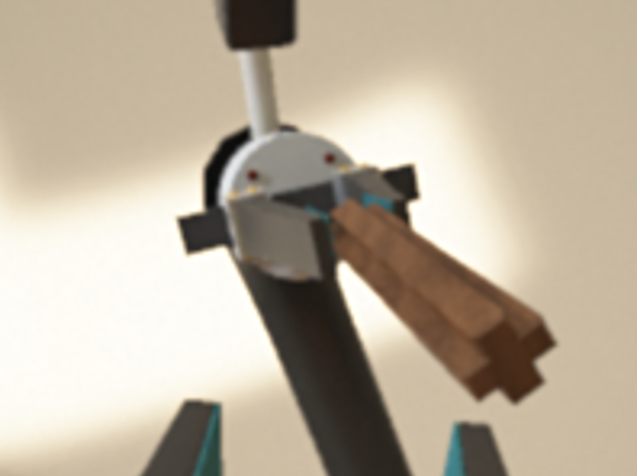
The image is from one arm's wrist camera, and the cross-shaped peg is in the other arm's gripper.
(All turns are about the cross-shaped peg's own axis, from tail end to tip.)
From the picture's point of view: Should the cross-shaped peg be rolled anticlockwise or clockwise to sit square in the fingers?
Clockwise
